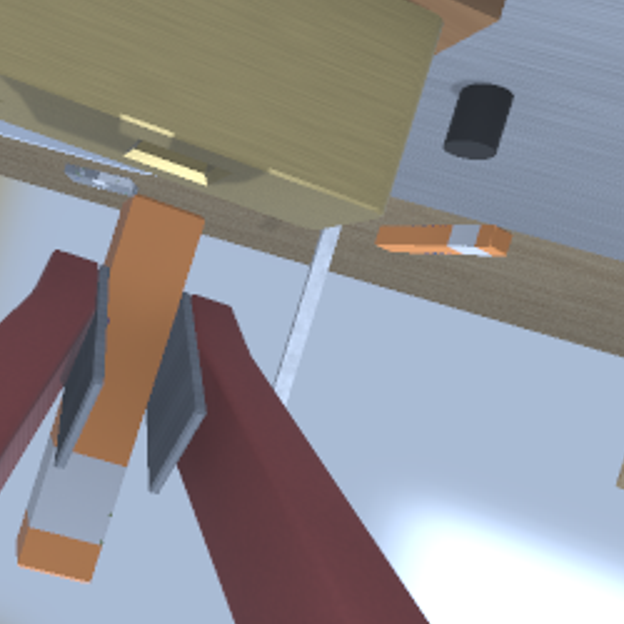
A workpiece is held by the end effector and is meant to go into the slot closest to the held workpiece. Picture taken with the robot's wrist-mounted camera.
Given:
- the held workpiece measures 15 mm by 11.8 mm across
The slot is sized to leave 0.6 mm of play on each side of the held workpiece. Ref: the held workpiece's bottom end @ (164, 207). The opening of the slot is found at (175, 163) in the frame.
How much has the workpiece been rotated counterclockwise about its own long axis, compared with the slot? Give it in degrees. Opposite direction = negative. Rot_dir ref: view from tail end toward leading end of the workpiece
0
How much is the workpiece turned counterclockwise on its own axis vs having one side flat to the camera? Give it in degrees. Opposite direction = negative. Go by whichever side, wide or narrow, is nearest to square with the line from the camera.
-11
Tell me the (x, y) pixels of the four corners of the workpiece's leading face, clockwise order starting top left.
(128, 200), (138, 193), (201, 216), (187, 221)
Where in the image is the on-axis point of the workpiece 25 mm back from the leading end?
(126, 325)
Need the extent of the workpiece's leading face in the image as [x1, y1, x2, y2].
[128, 193, 201, 221]
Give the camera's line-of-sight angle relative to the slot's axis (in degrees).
76°
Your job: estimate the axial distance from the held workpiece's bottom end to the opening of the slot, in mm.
9.2 mm
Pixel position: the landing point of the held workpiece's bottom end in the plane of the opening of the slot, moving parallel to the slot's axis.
(177, 164)
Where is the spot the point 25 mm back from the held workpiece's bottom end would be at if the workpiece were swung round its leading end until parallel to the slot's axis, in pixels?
(127, 325)
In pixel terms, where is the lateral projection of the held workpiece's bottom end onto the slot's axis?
(161, 207)
